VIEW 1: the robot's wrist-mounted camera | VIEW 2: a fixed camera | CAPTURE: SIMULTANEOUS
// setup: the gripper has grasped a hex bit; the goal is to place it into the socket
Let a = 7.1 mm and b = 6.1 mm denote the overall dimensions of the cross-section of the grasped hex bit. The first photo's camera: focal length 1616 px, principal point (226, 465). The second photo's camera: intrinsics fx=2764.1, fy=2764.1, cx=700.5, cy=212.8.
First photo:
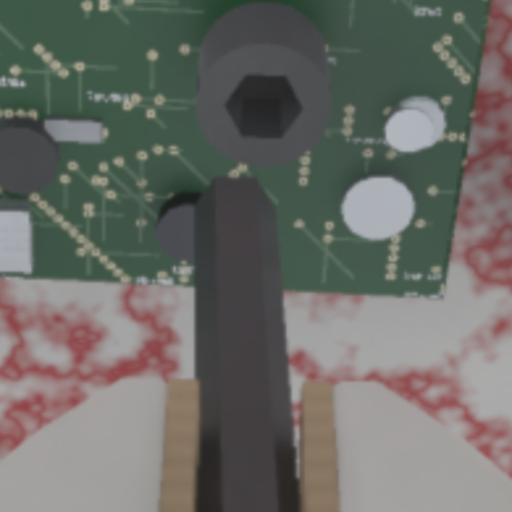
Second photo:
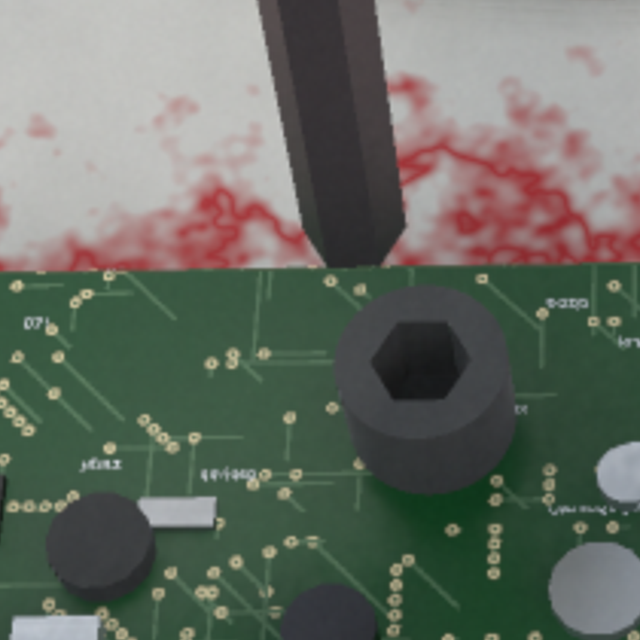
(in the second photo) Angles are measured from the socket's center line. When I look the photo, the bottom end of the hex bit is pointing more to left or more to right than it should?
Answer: left
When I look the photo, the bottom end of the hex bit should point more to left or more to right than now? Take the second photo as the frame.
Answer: right
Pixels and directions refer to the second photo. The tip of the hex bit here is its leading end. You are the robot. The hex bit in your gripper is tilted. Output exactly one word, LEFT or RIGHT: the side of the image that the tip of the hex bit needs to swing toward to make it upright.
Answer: RIGHT
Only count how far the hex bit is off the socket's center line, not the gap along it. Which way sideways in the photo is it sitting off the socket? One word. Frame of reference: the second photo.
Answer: left
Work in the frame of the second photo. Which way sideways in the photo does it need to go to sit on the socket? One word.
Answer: right
